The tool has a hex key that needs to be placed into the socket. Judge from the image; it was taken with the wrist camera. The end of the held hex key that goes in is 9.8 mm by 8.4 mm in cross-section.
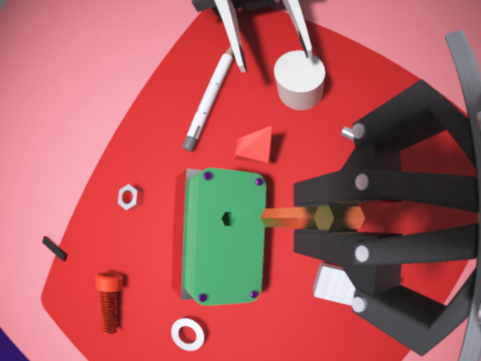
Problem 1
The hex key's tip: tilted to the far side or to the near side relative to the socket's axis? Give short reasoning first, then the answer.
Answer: If it were straight, the hex key would be seen about 31° from end-on
It's seen about 35° from end-on
Its back end leans 35 - 31 = 4° to the far side, so its tip points to the near side
Final answer: near side
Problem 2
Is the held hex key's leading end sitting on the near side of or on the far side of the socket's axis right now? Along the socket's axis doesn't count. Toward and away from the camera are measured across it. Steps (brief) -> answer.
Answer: Tip at [268, 217], socket at [228, 218]
Gap along the axis ≈ 42.2 mm
Pushed straight in, it lands at [233, 218]
Its miss has a component of 4.3 px to the far side
Scale that way ≈ 1.48 px/mm
Offset = 4.3 / 1.48 = 2.9 mm
Final answer: far side
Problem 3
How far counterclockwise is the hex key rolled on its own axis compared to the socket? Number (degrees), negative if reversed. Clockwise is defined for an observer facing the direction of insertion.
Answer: +3
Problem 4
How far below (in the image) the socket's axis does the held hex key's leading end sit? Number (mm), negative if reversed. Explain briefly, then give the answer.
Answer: Tip at [268, 217], socket at [228, 218]
Gap along the axis ≈ 42.2 mm
Pushed straight in, it lands at [233, 218]
Its miss has a component of 0.5 px toward the top of the picture
Scale that way ≈ 1.61 px/mm
Offset = 0.5 / 1.61 = 0.3 mm
Final answer: -0.3
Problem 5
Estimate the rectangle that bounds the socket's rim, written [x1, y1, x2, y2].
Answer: [221, 211, 235, 226]
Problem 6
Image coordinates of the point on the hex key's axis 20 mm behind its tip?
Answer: [295, 217]
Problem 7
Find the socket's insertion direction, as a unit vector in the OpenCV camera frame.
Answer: [-0.36, 0.01, 0.93]
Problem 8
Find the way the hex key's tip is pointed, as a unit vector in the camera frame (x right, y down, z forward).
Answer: [-0.43, 0.00, 0.90]
